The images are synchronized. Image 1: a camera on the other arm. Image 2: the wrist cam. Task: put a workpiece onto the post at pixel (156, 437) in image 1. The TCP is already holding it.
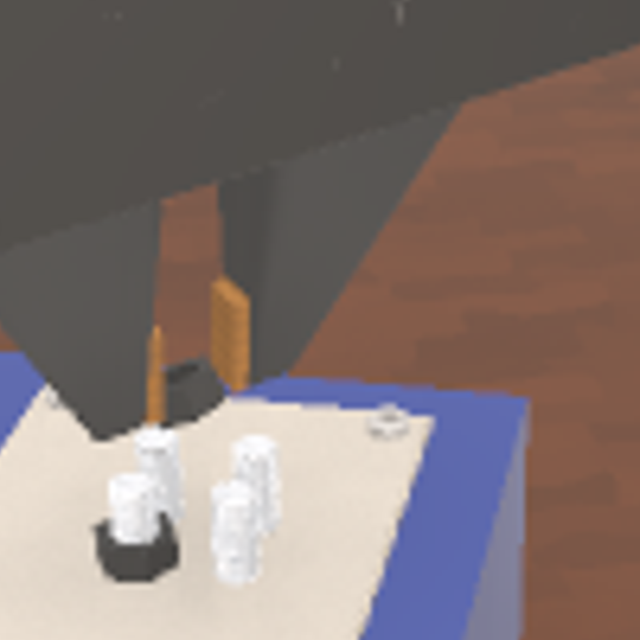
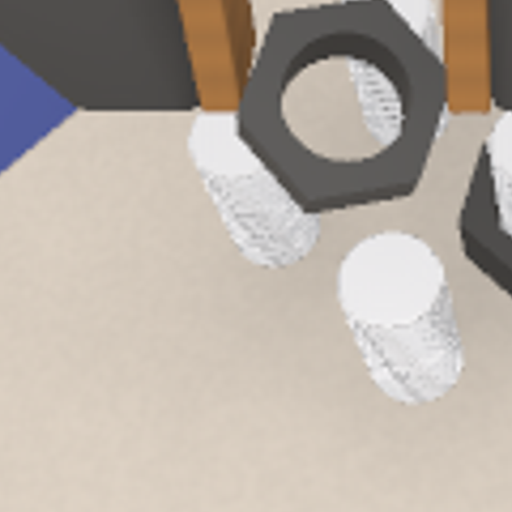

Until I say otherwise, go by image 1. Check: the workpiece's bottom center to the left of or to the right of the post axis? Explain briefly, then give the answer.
Bottom at (191, 410), post at (156, 437)
Gap along the axis ≈ 6.4 mm
Pushed straight on, it lands at (193, 453)
Its miss has a component of 36.1 px to the right
Scale that way ≈ 7.7 px/mm
Offset = 36.1 / 7.7 = 4.7 mm
Answer: right
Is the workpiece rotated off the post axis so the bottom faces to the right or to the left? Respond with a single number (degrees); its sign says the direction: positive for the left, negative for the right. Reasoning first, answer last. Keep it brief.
Bottom at (191, 410)
10 mm back along its center line: (159, 341)
If it were straight, that would be at (186, 341)
The difference has a component of 27.3 px to the left
At about 7.97 px/mm, that's 27.3 / 7.97 = 3.4 mm
Its back end leans asin(3.4 / 10) = 20° that way, so its bottom points to the right
Answer: -20
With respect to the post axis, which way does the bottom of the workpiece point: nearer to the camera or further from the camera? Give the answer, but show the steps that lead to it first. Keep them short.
If it were straight, the workpiece would be seen about 61° from end-on
It's seen about 72° from end-on
Its back end leans 72 - 61 = 11° further from the camera, so its bottom points nearer to the camera
Answer: nearer
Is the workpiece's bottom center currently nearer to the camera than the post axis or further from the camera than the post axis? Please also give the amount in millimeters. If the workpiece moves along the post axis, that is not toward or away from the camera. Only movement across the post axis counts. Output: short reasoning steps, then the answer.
Image 1: bottom at (191, 410), post at (156, 437)
Image 2: bottom at (340, 117), post at (389, 277)
Let g be the gap along the axis, d the offset away from image 1's camera, and s the offset to the right in image 1
s ≈ 4.7 mm
In image 1 it looks 3.2 mm out along the axis: 0.87 g + 0.5 d = 3.2
In image 2 it looks 8.8 mm out along the axis: 0.44 g - 0.62 d + 0.65 s = 8.8
Solving: g = 6.4 mm, d = -4.7 mm
Answer: nearer, 4.7 mm
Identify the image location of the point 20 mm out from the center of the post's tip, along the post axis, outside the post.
(146, 301)
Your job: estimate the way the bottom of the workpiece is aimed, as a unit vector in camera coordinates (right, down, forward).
[0.35, 0.85, 0.39]
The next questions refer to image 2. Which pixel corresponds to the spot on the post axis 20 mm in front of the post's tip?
(325, 82)
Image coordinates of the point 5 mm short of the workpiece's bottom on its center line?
(346, 96)
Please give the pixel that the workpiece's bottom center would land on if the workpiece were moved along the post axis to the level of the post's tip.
(359, 175)
